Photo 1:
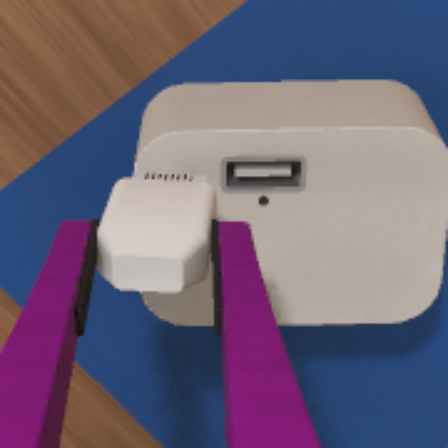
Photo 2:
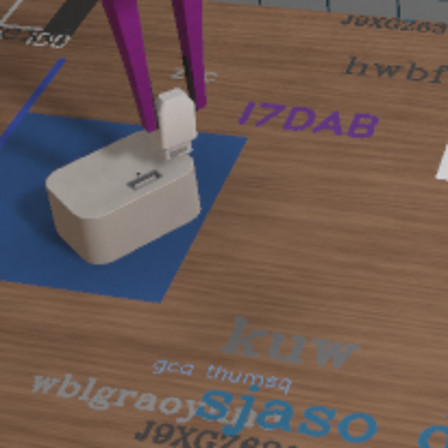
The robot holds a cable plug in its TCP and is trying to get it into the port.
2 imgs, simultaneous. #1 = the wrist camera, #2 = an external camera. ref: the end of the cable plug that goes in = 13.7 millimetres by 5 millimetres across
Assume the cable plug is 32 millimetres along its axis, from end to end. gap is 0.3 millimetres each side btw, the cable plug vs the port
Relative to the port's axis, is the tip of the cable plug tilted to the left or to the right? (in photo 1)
right

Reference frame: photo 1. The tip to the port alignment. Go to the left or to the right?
right

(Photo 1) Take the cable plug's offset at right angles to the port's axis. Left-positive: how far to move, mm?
-18 mm

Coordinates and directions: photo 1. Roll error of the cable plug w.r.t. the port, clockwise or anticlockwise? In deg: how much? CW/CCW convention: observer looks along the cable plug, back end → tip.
clockwise, 2.0°

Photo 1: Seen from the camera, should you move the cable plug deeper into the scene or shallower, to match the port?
Deeper

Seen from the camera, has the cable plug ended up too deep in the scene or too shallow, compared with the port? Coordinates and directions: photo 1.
Too shallow
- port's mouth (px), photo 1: (263, 174)
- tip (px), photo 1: (170, 185)
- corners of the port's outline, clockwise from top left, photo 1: (226, 161), (300, 160), (300, 186), (226, 188)
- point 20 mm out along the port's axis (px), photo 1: (268, 221)
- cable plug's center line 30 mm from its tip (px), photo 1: (149, 266)
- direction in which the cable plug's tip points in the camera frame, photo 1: [0.10, -0.47, 0.88]
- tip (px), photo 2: (176, 153)
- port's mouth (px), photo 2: (144, 180)
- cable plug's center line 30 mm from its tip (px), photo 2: (171, 98)
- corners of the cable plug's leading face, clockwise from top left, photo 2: (161, 156), (186, 146), (192, 151), (166, 161)
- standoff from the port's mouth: 6 mm
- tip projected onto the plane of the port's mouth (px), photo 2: (178, 164)
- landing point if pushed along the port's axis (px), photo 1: (171, 171)

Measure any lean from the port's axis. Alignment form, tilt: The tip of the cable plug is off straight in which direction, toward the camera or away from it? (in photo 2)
The tip is off straight by 2.4° toward the camera.

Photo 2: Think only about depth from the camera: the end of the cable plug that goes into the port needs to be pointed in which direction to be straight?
Away from the camera

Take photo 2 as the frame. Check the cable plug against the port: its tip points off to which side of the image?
Left

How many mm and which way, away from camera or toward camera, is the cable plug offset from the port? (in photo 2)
7 mm away from the camera.
